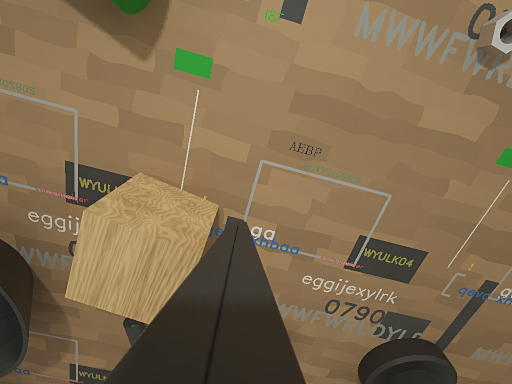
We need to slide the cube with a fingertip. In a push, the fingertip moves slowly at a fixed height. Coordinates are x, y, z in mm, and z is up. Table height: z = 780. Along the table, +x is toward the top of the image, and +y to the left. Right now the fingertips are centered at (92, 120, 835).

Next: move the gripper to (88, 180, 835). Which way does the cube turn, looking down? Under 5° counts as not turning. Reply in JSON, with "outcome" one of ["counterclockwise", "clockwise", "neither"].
{"outcome": "counterclockwise"}

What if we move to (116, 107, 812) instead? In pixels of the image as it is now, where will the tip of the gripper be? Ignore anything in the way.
(263, 170)

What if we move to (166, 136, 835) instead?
(198, 76)

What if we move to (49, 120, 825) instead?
(241, 274)
